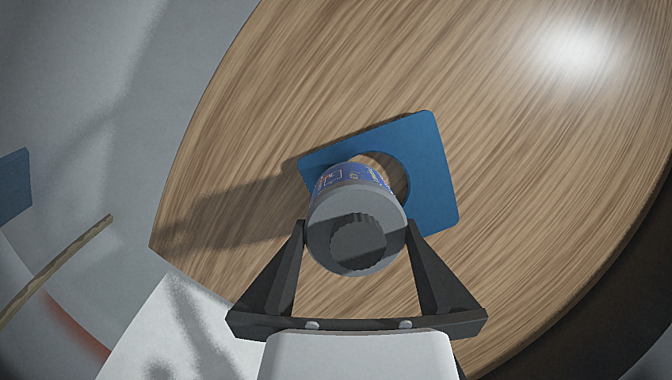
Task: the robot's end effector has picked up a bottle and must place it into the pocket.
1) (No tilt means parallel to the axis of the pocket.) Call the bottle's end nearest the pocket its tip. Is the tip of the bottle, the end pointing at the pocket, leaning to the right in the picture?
No
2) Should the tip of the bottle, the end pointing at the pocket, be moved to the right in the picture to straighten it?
Yes
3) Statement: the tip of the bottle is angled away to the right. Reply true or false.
false
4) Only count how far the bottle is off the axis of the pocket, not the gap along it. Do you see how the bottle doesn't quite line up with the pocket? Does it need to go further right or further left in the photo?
It needs to go further right.
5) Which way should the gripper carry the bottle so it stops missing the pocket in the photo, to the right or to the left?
It should carry it to the right.
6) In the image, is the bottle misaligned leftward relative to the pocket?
Yes
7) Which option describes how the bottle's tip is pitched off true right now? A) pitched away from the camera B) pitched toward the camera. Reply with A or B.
A
